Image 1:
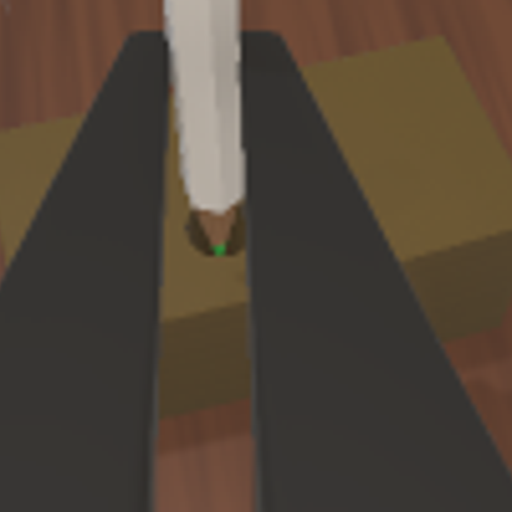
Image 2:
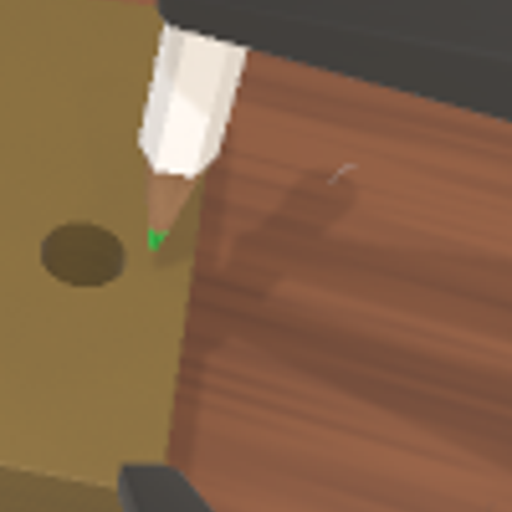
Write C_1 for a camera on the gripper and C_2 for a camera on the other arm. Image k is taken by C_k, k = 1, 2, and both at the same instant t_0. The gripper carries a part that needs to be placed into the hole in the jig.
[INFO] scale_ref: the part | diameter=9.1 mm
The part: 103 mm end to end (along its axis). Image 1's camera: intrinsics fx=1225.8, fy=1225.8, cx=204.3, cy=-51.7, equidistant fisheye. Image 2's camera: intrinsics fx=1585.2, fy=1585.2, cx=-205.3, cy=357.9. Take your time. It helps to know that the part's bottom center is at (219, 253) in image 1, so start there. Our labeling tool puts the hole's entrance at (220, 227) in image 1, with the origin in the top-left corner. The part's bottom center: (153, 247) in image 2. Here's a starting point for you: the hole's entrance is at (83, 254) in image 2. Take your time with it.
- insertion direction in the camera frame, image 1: [0.00, 0.72, 0.70]
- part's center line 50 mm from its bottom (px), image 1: (203, 43)
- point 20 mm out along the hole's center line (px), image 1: (221, 155)
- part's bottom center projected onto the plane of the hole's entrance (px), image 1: (219, 274)
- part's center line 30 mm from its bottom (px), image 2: (195, 77)
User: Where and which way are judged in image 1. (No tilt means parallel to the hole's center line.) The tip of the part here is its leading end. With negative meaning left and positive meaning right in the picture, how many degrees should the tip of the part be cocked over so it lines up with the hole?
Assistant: -3°
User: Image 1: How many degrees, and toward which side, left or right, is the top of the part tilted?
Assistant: 3 degrees, left
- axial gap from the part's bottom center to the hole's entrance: 0.0063 m
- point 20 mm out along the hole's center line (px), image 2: (103, 145)
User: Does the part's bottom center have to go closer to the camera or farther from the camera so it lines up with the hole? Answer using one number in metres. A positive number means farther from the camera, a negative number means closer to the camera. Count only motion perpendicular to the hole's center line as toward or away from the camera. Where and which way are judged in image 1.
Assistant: 0.0088
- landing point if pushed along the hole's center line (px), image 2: (145, 280)
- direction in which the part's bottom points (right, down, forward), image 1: [0.05, 0.71, 0.71]
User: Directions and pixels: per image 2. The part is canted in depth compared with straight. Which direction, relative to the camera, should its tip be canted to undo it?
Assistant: Toward the camera
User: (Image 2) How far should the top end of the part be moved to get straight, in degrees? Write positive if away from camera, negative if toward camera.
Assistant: +3°
